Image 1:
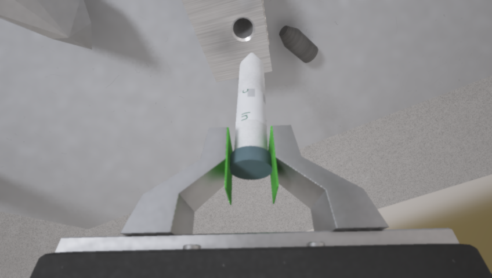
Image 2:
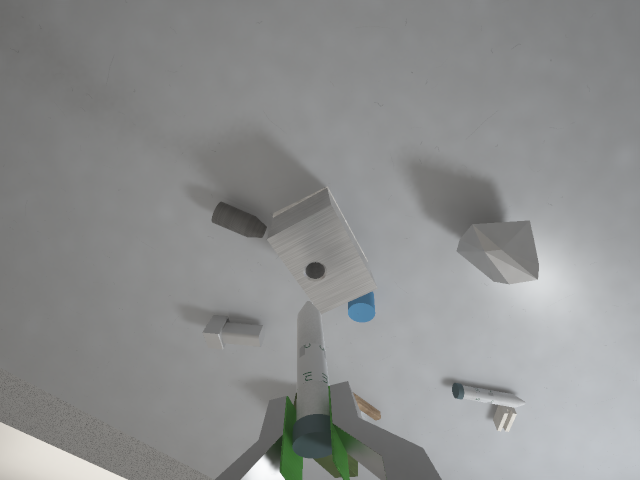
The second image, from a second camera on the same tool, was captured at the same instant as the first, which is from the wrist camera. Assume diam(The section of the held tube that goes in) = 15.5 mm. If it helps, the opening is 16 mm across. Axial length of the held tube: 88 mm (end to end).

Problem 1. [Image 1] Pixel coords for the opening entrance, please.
(243, 29)
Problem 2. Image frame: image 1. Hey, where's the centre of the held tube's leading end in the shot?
(251, 55)
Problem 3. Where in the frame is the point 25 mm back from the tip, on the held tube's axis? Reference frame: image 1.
(251, 78)
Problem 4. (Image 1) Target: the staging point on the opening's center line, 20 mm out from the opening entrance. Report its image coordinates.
(243, 43)
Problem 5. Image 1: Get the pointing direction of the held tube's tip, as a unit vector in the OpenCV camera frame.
[0.02, -0.80, 0.59]
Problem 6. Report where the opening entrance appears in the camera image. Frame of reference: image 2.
(315, 271)
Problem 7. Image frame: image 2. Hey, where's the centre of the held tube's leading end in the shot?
(308, 303)
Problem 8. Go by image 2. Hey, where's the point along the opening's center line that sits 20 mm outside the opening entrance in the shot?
(315, 286)
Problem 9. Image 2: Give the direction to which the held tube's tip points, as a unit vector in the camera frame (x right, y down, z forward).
[-0.07, -0.45, 0.89]
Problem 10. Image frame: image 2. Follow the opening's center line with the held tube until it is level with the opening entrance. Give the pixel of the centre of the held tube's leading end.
(308, 274)
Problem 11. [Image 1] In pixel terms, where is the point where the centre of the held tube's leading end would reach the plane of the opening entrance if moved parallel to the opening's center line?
(250, 28)
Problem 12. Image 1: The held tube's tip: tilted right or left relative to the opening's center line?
right
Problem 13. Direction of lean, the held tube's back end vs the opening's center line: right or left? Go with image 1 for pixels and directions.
left
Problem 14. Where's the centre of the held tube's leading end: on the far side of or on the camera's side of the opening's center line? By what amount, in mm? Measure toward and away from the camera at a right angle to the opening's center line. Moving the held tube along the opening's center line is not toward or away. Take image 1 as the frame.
0.4 mm to the camera's side
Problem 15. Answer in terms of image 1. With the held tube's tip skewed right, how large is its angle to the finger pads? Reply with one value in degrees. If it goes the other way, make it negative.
2
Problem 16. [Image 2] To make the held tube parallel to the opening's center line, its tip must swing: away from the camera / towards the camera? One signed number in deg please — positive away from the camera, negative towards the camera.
-1
